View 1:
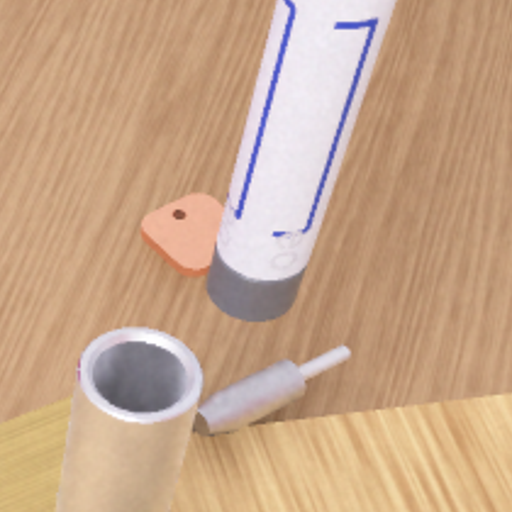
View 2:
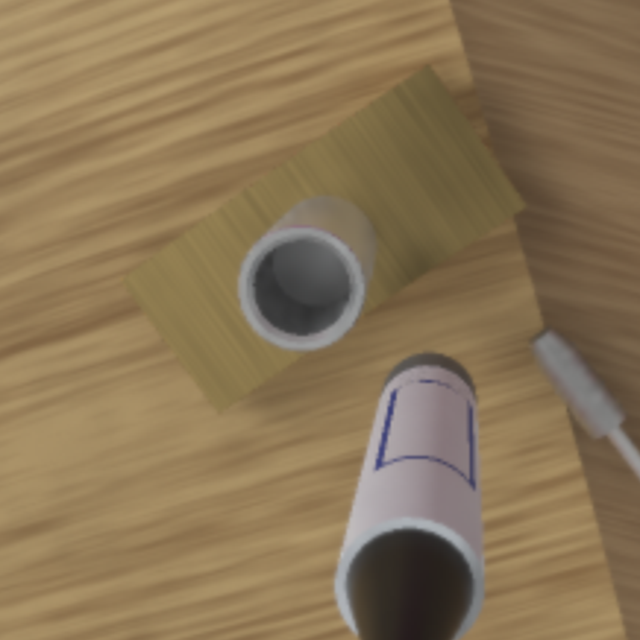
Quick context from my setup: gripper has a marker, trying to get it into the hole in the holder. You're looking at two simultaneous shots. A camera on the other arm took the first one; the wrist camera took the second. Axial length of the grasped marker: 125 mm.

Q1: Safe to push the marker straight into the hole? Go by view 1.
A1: No. Move the marker 16.1 mm left and 26.0 mm closer to the camera. Then slide it straight in.
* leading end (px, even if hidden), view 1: (250, 291)
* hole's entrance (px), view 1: (140, 372)
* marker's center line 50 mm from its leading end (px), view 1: (310, 85)
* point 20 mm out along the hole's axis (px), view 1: (156, 297)
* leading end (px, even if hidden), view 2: (429, 397)
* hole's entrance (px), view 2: (301, 289)
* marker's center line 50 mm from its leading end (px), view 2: (421, 477)
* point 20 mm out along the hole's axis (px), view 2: (290, 307)
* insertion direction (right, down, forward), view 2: [0.01, -0.32, 0.95]
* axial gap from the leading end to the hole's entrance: 0.4 mm
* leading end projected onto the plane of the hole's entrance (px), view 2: (429, 396)
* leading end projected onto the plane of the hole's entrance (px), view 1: (249, 293)
